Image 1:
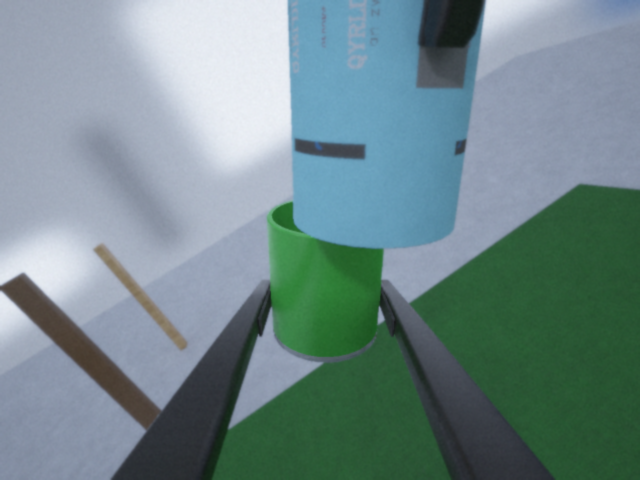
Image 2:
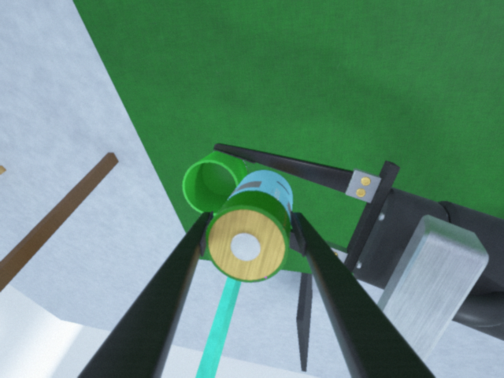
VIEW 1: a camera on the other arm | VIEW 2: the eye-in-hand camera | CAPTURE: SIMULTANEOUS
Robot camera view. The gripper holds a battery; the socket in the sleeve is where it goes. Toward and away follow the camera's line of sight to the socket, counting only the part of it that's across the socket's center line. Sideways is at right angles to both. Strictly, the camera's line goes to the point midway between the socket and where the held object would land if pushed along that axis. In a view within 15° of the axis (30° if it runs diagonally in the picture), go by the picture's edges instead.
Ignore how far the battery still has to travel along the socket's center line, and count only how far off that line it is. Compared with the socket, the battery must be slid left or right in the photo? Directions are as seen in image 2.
Left
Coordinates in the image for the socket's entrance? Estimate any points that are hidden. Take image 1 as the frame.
(326, 213)
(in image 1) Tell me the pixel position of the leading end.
(371, 219)
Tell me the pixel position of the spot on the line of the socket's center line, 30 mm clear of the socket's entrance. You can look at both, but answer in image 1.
(328, 112)
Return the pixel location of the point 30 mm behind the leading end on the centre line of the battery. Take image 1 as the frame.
(380, 61)
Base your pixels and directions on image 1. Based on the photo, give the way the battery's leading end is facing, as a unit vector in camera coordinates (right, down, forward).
[0.00, 0.93, 0.37]
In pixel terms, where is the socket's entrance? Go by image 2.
(210, 188)
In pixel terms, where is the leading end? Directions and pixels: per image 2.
(264, 197)
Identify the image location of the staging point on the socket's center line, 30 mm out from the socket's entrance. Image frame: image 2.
(195, 204)
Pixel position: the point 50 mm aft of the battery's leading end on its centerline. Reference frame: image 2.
(250, 233)
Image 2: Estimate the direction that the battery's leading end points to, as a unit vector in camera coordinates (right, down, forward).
[0.16, -0.28, 0.95]
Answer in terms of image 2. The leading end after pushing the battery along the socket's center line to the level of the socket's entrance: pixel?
(265, 191)
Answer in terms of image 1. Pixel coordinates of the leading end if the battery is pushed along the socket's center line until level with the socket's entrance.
(368, 265)
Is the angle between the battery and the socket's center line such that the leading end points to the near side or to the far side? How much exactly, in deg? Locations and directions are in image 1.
near side, 2.2°
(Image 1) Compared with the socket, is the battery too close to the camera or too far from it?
Too close
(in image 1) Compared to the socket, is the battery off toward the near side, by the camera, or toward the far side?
Toward the near side, 33.7 mm.
